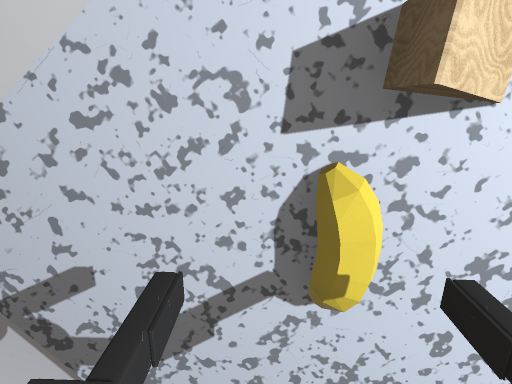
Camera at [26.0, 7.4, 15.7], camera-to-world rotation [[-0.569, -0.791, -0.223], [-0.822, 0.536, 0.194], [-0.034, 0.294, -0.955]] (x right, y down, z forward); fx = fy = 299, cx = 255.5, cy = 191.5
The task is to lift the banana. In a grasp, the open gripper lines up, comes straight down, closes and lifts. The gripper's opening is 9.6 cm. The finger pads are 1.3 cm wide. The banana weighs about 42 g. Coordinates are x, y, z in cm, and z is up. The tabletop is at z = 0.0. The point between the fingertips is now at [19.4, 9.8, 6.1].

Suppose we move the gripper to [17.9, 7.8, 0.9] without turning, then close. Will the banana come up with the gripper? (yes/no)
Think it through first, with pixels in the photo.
Open fingertips: [255, 232] and [435, 235]
Their height above the table: 0.9 cm
Way in: clear.
The fingers overlap it by 2.0 cm from their tips.
Width at the pads: 3.3 cm
Once gripped, the pads press on it head-on.
Weight: about 42 g
Center of mass: [344, 246], 0.5 cm horizontally from the middle of where it's gripped
The pads can hold that.
Answer: yes
